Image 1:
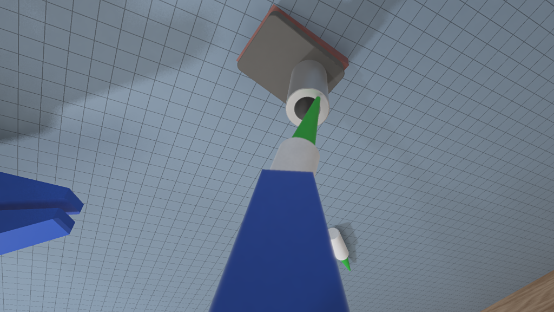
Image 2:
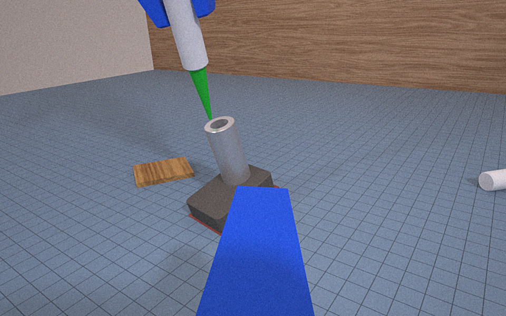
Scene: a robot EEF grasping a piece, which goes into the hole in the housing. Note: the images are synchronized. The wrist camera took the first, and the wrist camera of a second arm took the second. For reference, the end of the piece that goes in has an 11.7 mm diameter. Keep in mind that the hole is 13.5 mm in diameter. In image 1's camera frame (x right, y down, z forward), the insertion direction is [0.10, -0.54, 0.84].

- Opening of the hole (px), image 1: [307, 109]
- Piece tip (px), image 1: [318, 98]
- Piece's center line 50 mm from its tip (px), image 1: [295, 163]
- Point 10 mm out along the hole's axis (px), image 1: [306, 117]
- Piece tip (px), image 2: [210, 118]
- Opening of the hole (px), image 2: [219, 123]
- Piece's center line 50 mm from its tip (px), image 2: [193, 55]
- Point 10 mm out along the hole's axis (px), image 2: [214, 111]
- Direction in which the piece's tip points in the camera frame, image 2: [0.12, 0.71, 0.70]
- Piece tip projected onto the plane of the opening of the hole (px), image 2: [211, 121]
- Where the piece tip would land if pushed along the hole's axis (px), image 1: [318, 96]

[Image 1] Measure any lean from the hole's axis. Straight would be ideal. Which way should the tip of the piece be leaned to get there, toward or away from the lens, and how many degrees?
Away from the lens, 7°

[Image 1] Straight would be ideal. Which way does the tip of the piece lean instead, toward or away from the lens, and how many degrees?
Toward the lens, 7°

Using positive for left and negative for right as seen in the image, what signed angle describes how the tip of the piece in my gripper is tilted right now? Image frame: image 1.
-10°

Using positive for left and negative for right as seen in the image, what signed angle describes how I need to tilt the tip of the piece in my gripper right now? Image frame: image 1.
10°

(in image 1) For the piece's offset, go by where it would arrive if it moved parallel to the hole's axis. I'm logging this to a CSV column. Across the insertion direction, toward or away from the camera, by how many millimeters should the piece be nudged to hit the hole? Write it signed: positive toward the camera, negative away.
-7

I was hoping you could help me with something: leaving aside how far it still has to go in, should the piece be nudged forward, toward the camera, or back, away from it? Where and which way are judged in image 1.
back

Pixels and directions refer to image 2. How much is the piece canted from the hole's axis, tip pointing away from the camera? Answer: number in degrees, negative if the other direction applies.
12

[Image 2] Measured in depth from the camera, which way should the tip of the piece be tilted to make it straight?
Toward the camera
